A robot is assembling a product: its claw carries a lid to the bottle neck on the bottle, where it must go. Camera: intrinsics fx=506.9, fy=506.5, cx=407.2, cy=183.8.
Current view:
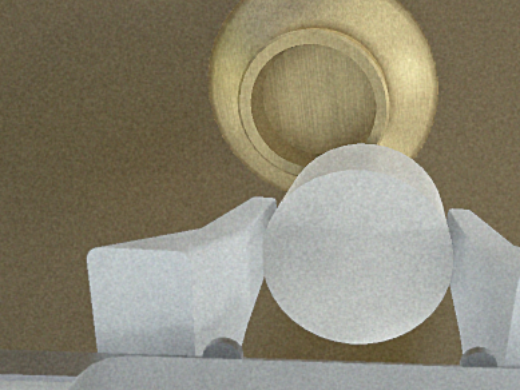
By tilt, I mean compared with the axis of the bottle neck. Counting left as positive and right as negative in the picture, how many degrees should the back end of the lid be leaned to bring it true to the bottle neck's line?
-2°
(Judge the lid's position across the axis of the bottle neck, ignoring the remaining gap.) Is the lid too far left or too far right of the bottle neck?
right
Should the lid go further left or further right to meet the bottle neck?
left
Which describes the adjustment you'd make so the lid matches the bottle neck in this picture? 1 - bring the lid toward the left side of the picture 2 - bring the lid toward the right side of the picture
1
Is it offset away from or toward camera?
Away
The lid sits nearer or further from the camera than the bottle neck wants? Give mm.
Further, 26.6 mm.
